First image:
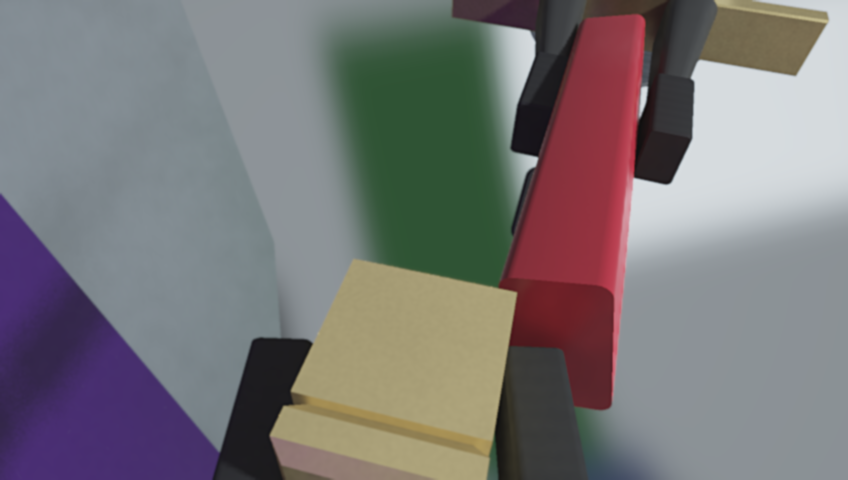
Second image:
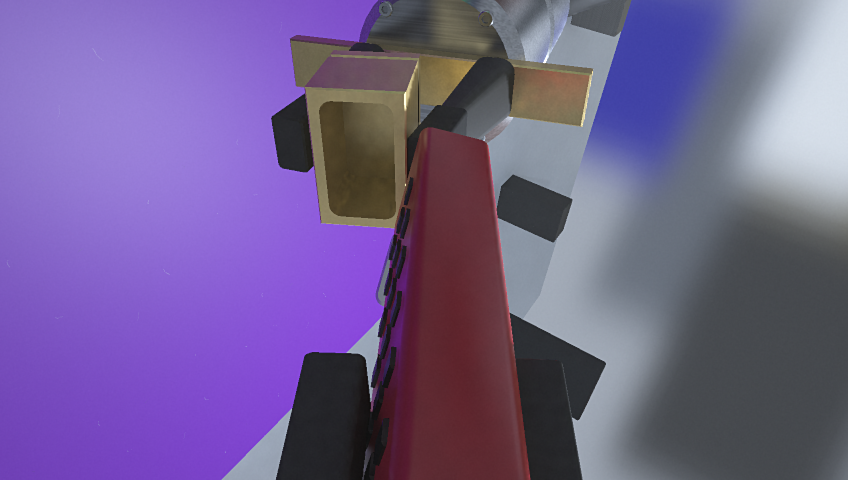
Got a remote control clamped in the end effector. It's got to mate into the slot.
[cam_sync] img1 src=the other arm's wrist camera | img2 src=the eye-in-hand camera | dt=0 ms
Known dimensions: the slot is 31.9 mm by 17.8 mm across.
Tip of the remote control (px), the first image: [558, 349]
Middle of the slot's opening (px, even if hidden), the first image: [428, 351]
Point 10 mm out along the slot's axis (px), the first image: [441, 306]
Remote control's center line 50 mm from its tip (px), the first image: [592, 169]
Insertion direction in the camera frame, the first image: [-0.24, 0.67, -0.71]
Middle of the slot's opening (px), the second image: [359, 163]
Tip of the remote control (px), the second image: [439, 189]
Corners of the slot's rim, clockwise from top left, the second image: [317, 100], [393, 104], [396, 220], [330, 215]
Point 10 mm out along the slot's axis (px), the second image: [350, 183]
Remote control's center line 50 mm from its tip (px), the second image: [435, 338]
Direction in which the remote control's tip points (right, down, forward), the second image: [0.04, -0.59, 0.81]
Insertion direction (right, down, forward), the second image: [0.11, -0.58, 0.81]
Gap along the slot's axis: 3.0 mm
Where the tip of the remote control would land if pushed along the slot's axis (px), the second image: [440, 183]
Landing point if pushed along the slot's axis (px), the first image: [557, 365]

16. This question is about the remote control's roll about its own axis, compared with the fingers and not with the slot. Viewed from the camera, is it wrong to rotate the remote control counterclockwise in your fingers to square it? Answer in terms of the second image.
No

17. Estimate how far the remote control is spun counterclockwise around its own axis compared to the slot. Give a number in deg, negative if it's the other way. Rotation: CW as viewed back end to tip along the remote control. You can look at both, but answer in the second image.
-14

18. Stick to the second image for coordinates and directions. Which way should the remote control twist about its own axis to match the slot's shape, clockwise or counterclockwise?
Counterclockwise

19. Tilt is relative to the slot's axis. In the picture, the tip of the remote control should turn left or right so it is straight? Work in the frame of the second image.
right

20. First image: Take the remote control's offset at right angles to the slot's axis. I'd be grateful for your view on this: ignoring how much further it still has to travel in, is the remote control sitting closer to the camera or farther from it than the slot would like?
closer

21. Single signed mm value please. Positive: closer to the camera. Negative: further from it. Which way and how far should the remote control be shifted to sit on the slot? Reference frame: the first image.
-3.8

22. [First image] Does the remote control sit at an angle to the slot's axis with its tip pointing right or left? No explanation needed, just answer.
Left

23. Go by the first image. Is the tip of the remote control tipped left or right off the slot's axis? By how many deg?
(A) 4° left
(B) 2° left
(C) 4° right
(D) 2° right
A
